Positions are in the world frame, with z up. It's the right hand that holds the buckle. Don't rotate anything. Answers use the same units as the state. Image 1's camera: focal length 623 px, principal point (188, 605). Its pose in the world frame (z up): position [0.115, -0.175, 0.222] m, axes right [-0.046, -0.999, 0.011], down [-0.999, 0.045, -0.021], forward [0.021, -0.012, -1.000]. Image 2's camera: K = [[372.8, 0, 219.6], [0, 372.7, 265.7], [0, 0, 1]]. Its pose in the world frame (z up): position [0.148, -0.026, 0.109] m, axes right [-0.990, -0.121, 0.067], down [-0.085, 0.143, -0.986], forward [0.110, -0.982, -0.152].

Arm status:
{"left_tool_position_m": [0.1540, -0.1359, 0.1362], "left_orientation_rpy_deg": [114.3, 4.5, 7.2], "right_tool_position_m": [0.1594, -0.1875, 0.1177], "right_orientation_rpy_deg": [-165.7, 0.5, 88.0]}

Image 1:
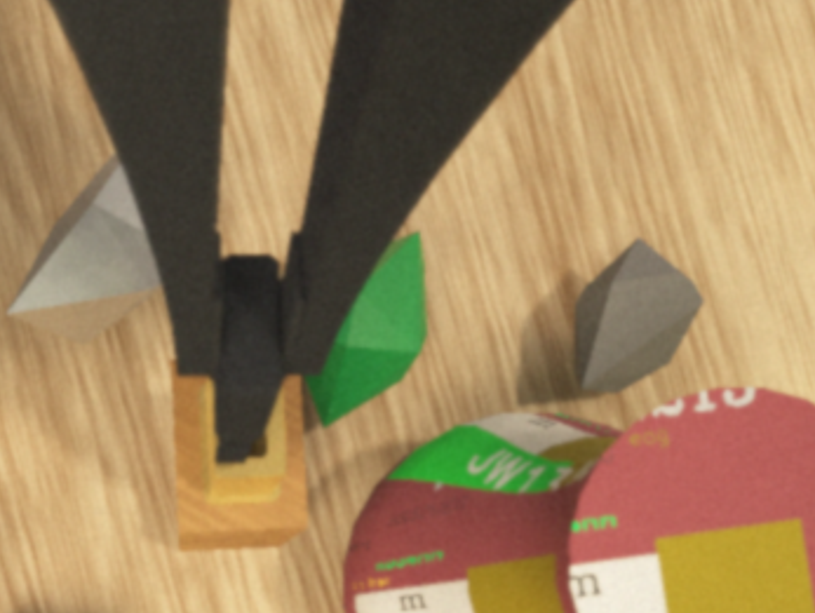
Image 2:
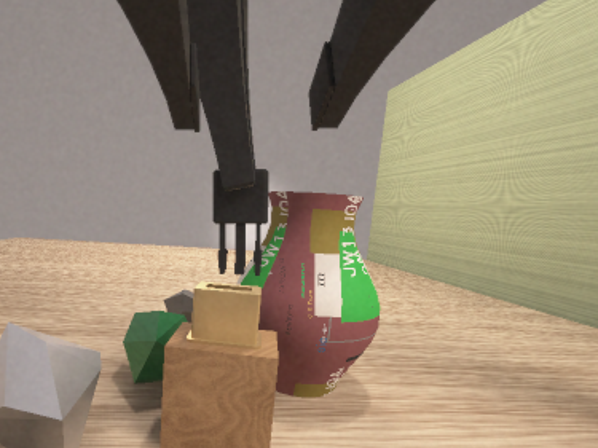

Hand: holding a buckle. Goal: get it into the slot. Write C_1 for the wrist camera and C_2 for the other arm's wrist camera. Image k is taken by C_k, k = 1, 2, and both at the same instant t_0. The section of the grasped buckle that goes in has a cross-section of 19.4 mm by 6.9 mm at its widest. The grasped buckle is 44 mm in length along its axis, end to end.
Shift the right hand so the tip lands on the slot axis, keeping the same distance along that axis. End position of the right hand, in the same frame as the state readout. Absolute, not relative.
[0.1643, -0.1928, 0.1177]

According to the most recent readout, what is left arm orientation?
[114.3, 4.5, 7.2]
